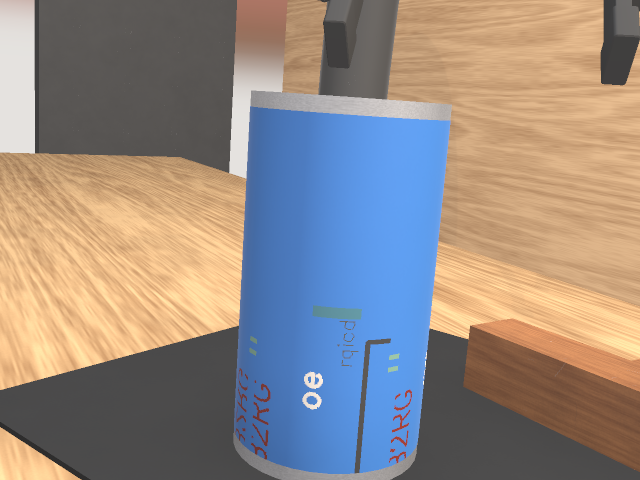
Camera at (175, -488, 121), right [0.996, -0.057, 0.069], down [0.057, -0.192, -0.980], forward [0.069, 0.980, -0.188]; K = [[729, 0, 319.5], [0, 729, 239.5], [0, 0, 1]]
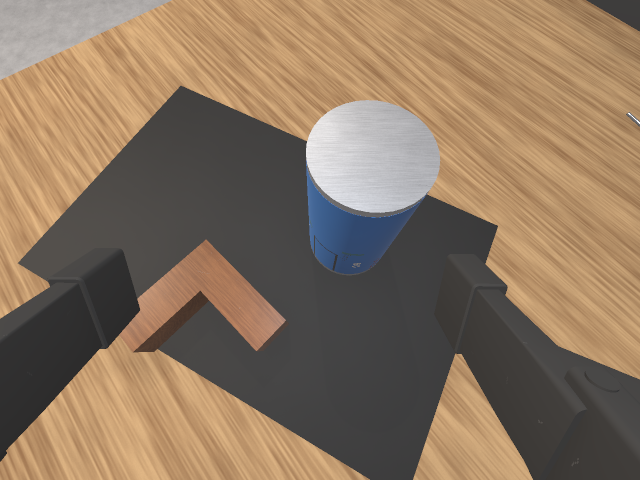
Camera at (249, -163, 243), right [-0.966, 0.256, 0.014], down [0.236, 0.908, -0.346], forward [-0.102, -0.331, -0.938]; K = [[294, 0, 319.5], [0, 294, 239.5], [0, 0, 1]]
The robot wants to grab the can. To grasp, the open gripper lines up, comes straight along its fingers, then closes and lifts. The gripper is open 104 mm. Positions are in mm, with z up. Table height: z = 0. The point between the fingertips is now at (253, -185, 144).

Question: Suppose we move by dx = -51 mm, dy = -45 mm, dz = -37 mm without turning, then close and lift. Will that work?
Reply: Yes.

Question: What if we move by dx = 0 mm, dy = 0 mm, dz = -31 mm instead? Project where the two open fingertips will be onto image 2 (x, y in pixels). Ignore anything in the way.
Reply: (174, 296) and (411, 300)

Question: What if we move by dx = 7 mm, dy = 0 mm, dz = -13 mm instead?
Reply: (133, 293) and (407, 297)
